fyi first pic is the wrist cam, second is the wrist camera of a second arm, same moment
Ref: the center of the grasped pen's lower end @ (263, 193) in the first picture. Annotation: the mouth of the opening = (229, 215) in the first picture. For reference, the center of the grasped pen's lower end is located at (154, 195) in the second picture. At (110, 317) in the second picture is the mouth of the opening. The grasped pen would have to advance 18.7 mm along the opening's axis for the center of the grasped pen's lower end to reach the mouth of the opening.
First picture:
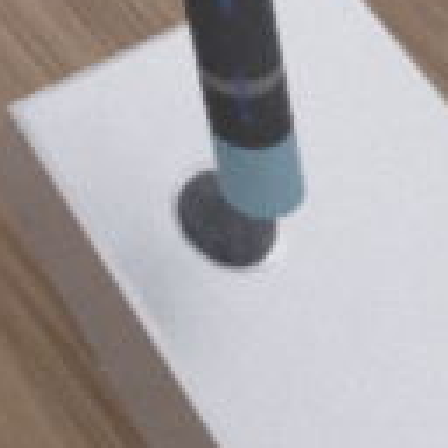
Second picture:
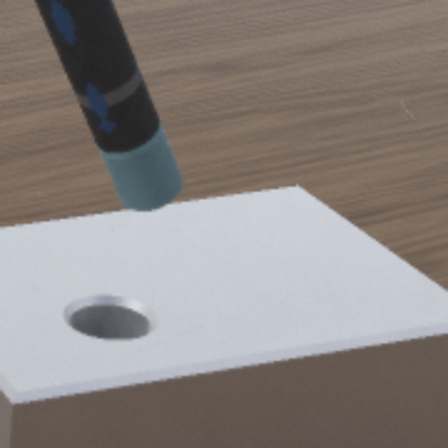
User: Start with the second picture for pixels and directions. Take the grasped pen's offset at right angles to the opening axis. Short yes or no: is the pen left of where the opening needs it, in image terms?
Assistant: No

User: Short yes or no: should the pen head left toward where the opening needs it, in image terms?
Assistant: Yes

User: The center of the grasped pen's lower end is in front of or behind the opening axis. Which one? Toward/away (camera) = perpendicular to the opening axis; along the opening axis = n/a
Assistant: in front

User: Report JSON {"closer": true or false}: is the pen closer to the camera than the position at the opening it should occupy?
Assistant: {"closer": true}

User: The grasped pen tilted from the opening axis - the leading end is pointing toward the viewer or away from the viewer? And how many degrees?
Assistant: away, 17 deg

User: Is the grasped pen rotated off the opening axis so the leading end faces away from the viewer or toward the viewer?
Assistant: away

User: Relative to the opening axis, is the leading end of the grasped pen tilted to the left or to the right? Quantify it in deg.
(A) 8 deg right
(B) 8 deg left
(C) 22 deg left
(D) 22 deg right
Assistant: D

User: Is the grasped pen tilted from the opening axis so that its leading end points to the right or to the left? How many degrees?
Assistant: right, 22 deg
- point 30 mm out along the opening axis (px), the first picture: (301, 118)
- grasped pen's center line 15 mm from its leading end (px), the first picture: (244, 86)
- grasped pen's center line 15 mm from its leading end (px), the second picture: (116, 104)
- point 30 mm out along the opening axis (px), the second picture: (133, 105)
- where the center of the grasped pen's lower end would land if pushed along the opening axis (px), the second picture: (138, 324)
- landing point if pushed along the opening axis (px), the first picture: (221, 248)
